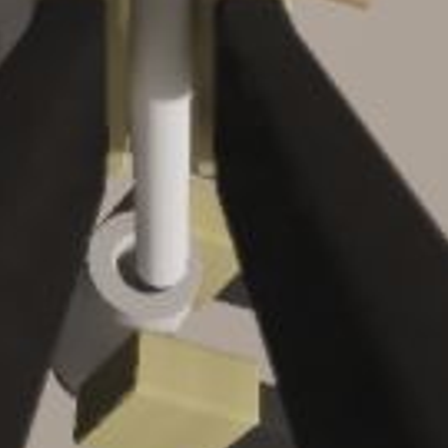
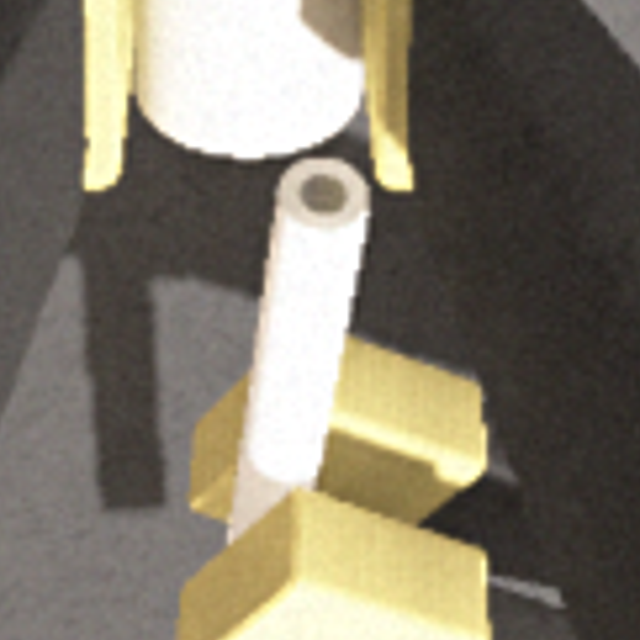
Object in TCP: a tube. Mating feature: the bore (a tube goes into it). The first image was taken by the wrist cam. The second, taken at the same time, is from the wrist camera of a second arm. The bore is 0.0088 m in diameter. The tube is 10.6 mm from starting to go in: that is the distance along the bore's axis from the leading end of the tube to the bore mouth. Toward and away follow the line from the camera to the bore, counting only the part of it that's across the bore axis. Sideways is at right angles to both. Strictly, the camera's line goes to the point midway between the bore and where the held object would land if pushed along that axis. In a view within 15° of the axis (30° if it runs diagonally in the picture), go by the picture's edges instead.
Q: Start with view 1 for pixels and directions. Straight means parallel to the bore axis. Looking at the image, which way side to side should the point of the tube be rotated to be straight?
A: Left

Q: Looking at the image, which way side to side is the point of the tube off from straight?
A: Right

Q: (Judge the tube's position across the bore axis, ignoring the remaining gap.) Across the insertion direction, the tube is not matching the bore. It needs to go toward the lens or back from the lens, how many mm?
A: Back from the lens, 5.4 mm.

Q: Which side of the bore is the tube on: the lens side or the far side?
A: the lens side

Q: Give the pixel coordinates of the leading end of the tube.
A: [160, 264]

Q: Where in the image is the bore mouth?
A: [145, 263]

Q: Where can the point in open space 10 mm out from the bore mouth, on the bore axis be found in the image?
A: [162, 228]

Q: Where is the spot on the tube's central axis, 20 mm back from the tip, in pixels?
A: [160, 171]

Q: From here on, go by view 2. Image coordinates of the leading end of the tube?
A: [323, 194]

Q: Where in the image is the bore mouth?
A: [248, 82]

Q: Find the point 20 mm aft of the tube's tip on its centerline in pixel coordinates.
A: [299, 339]

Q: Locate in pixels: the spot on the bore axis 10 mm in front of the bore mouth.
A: [248, 188]

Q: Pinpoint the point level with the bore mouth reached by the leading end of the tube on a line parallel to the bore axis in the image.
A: [325, 82]

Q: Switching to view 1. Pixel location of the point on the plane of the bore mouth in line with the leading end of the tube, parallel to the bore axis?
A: [142, 300]
